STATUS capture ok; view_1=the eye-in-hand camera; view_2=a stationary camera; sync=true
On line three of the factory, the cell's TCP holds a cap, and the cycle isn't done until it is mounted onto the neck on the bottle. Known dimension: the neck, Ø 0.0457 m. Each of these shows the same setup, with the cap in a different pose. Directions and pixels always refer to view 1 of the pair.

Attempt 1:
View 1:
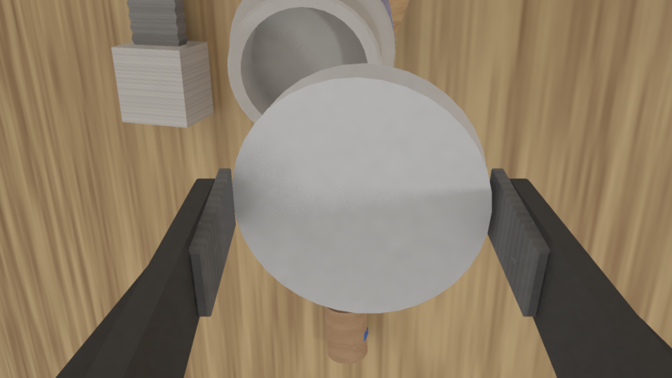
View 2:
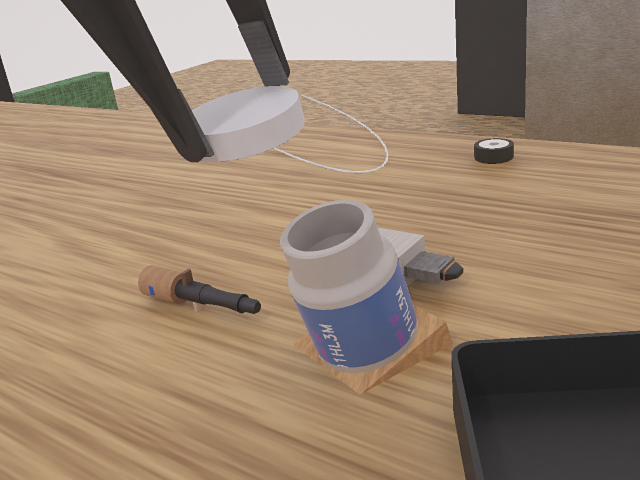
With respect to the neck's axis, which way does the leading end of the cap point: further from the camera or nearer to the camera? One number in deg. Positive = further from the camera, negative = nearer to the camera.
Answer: 2
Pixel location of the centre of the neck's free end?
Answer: (304, 72)
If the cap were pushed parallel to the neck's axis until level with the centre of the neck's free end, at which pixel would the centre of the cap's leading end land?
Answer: (367, 90)

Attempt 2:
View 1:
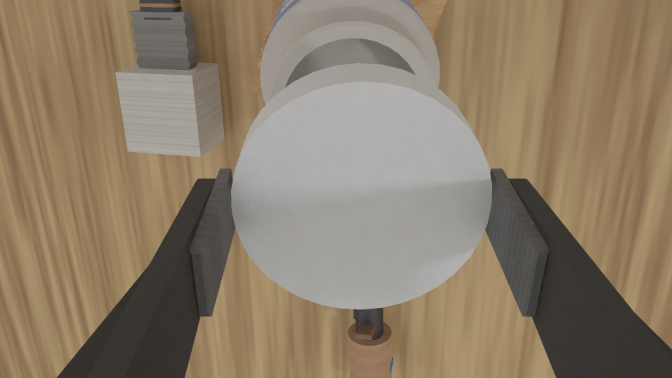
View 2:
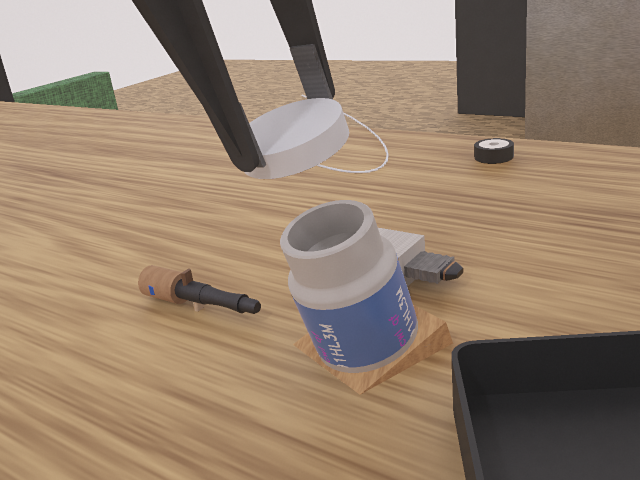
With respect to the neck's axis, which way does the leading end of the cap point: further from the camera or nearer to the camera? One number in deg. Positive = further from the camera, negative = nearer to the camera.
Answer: 0
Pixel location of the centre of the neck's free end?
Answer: (352, 108)
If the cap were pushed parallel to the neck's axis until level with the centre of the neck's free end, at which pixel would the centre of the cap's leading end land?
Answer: (352, 108)

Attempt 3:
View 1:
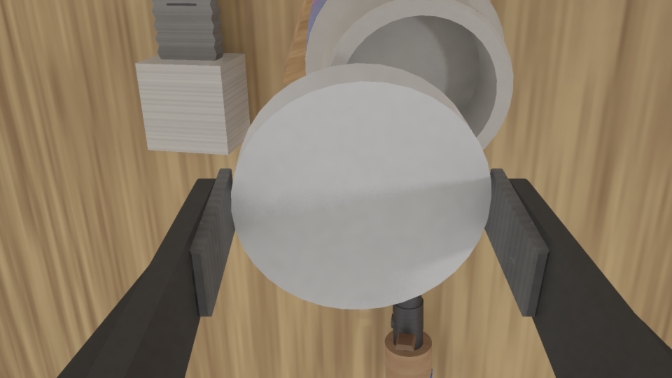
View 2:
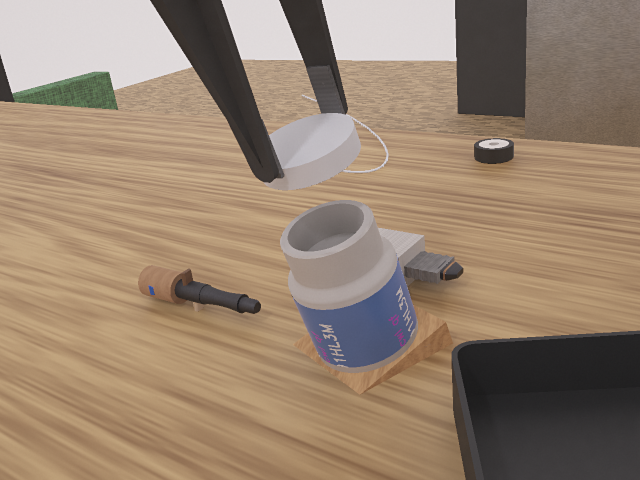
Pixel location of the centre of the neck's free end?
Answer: (417, 95)
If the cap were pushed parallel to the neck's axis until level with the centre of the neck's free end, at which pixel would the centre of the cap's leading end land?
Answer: (352, 131)
